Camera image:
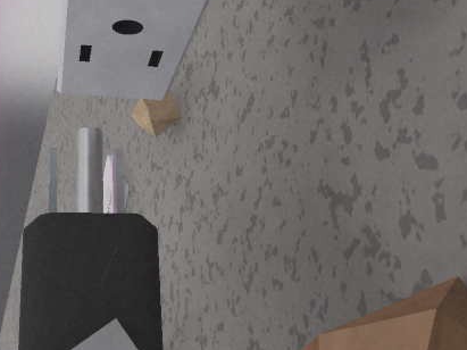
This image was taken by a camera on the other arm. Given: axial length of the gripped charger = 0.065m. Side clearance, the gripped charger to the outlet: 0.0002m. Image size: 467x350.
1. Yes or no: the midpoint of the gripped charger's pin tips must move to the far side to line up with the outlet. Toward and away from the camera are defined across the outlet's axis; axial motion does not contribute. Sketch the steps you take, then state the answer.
Leading end at (87, 142), outlet at (123, 43)
Gap along the axis ≈ 11.9 mm
Pushed straight in, it lands at (90, 85)
Its miss has a component of 42.9 px to the far side
Scale that way ≈ 2.29 px/mm
Offset = 42.9 / 2.29 = 18.7 mm
Final answer: no
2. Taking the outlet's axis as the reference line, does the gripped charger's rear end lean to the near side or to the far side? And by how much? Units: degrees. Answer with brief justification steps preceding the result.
Leading end at (87, 142)
30 mm back along its center line: (87, 302)
If it were straight, that would be at (79, 304)
The difference has a component of 1.1 px to the near side
At about 0.6 px/mm, that's 1.1 / 0.6 = 1.8 mm
Its rear end leans asin(1.8 / 30) = 3° that way, so its leading end points to the far side
Final answer: near side, 3°
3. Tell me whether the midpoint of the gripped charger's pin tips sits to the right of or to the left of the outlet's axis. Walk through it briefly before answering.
Leading end at (87, 142), outlet at (123, 43)
Gap along the axis ≈ 11.9 mm
Pushed straight in, it lands at (90, 85)
Its miss has a component of 31.3 px left
Scale that way ≈ 5.38 px/mm
Offset = 31.3 / 5.38 = 5.8 mm
Final answer: left
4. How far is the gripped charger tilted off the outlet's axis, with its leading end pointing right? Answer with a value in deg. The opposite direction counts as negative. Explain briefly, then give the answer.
Leading end at (87, 142)
30 mm back along its center line: (87, 302)
If it were straight, that would be at (79, 304)
The difference has a component of 8.7 px right
At about 5.75 px/mm, that's 8.7 / 5.75 = 1.5 mm
Its rear end leans asin(1.5 / 30) = 3° that way, so its leading end points left
Final answer: -3
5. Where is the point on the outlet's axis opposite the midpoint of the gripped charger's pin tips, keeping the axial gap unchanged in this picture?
(121, 107)
